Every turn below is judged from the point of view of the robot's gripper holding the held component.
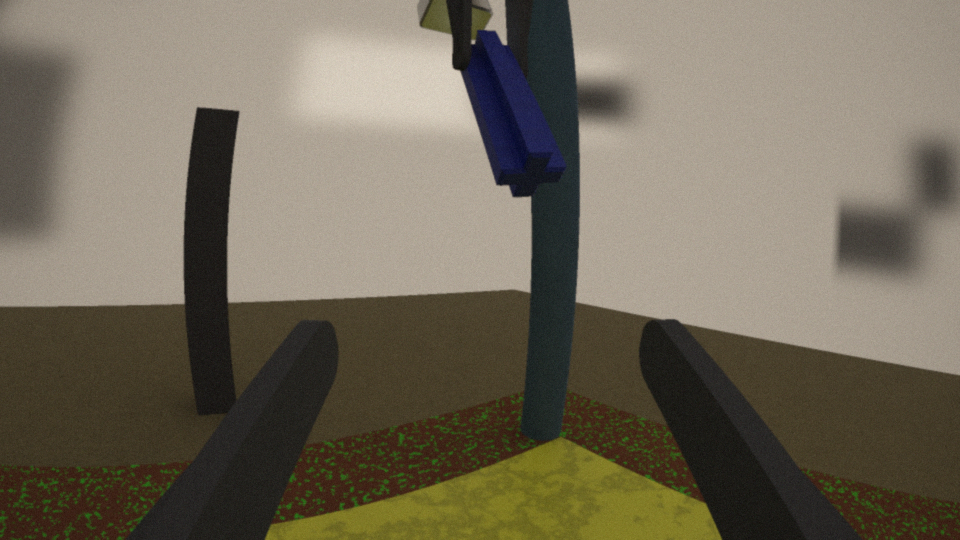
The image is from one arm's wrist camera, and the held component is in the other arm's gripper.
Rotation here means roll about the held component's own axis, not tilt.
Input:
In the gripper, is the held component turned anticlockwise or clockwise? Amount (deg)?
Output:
clockwise, 15.9°
